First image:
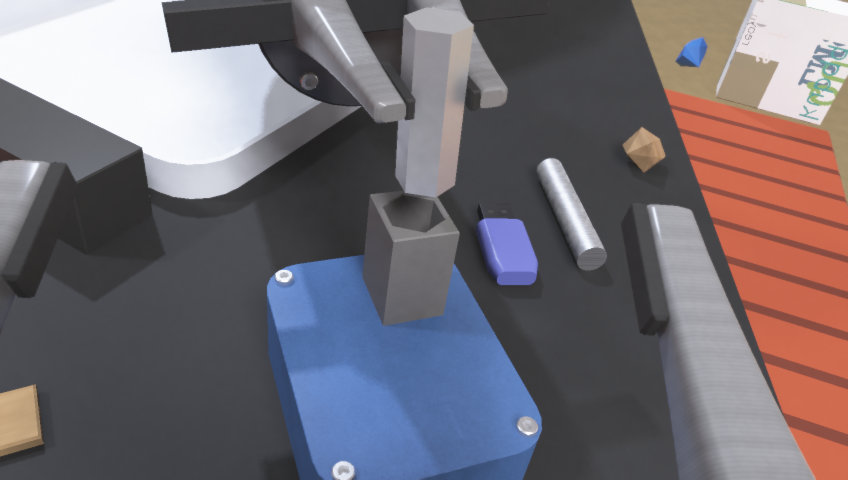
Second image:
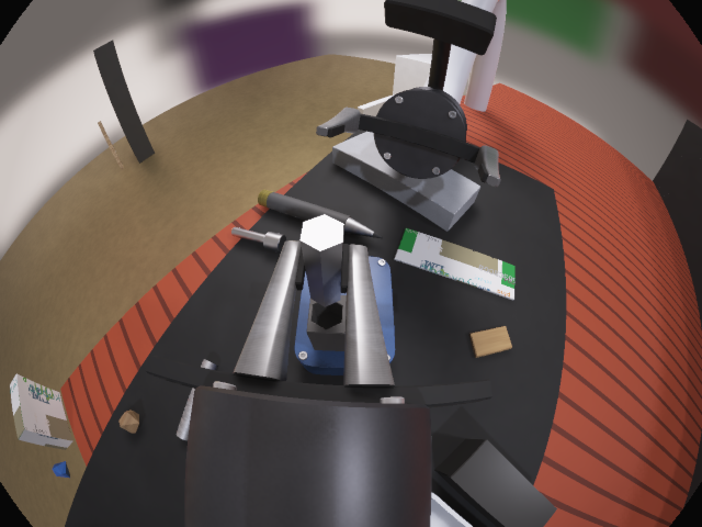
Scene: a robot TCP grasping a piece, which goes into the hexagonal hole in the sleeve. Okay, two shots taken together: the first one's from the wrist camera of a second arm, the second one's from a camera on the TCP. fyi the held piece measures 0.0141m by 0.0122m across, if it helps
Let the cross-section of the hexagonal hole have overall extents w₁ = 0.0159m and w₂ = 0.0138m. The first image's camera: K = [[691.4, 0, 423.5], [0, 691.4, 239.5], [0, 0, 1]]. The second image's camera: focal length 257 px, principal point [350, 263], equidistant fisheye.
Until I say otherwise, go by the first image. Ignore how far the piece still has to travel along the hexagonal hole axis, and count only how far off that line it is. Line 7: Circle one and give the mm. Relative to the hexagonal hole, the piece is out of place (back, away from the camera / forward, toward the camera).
Forward, toward the camera, 3.9 mm
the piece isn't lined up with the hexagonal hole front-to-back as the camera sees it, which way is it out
forward, toward the camera
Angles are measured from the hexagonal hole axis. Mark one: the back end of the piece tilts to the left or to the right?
left
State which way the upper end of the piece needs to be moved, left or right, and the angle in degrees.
Right, 3 degrees
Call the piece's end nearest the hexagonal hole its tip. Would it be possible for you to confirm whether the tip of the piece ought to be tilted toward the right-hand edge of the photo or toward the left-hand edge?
It ought to be tilted toward the left-hand edge.
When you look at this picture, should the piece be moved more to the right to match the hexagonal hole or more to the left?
left
